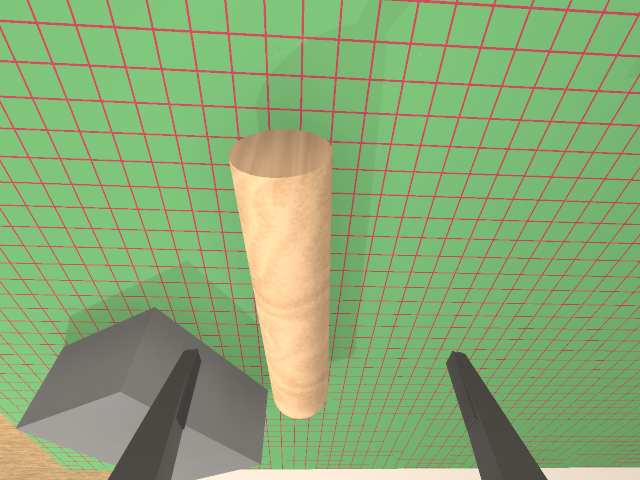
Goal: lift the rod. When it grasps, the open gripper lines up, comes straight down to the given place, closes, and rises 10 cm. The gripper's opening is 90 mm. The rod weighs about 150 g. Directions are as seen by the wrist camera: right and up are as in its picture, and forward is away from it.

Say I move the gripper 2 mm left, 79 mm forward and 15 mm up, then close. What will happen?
It's held firmly, and lifts cleanly.
